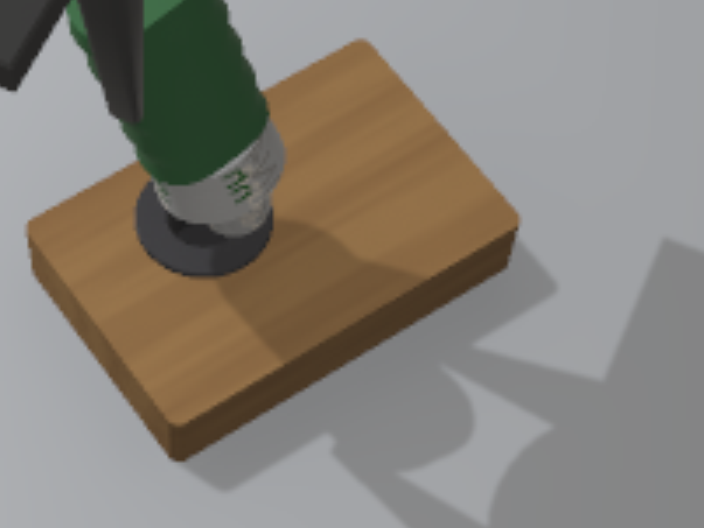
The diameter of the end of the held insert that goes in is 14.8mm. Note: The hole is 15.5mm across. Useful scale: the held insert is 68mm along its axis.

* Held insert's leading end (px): (239, 208)
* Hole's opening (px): (203, 215)
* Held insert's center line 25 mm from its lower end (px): (204, 135)
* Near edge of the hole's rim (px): (203, 245)
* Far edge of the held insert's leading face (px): (240, 181)
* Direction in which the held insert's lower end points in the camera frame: [0.29, 0.40, 0.87]
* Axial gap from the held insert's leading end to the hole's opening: 10 mm
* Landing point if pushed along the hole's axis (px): (238, 236)
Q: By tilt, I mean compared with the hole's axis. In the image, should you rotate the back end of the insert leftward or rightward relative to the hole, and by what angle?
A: Rightward, 17°
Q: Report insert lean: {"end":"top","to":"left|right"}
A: {"end":"top","to":"left"}
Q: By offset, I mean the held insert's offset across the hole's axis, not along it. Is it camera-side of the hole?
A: Yes.
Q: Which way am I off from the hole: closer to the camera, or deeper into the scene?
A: Closer to the camera.
